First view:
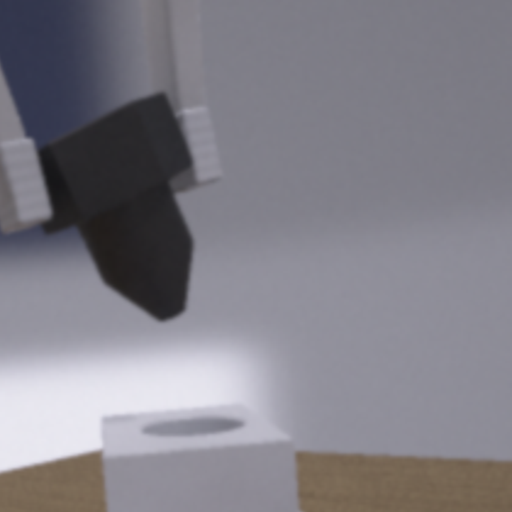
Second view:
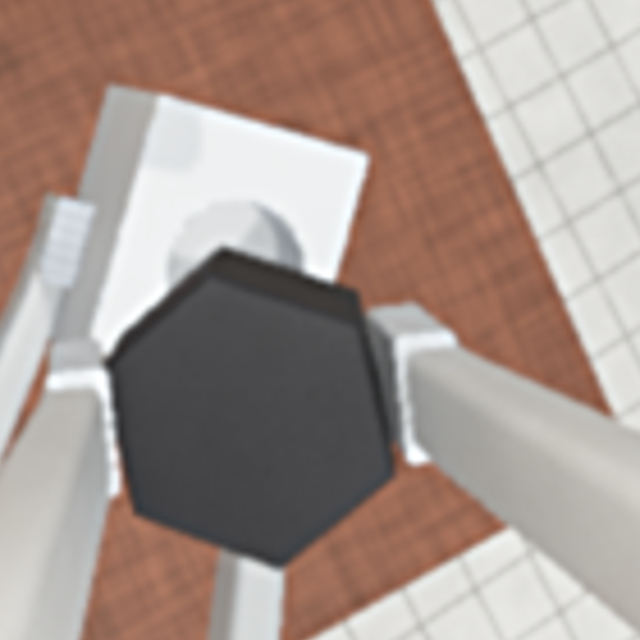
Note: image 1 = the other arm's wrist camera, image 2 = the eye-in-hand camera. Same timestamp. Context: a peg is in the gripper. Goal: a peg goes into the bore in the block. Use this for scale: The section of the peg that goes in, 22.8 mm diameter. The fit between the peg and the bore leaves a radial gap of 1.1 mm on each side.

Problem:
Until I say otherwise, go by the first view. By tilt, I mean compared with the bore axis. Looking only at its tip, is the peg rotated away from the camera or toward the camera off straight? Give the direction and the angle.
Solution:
Away from the camera, 12°
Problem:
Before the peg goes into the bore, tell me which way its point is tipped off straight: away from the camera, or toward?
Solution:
Away
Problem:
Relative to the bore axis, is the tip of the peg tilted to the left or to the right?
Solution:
right
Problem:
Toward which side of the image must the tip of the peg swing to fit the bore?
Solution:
Left
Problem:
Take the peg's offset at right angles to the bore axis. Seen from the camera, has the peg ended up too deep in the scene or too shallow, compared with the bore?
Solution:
Too shallow
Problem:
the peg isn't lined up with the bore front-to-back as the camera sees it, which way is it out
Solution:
forward, toward the camera
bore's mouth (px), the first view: [192, 424]
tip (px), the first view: [172, 315]
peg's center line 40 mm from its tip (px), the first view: [99, 154]
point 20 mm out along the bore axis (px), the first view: [185, 342]
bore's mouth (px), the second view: [237, 272]
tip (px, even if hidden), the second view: [267, 320]
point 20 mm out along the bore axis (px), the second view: [275, 295]
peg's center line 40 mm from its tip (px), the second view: [247, 407]
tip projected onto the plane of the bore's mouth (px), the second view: [217, 286]
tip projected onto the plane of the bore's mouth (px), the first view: [181, 428]
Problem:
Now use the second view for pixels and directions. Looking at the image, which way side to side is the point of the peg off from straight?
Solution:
Right
